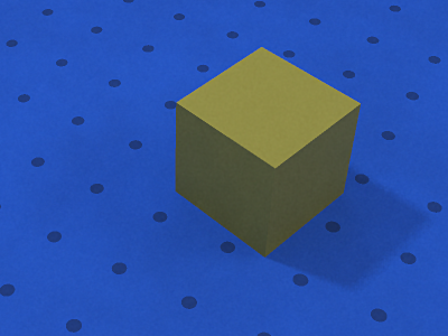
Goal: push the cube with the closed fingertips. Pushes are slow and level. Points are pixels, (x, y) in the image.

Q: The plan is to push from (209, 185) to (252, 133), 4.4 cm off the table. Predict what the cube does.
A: It slides along with almost no turn.
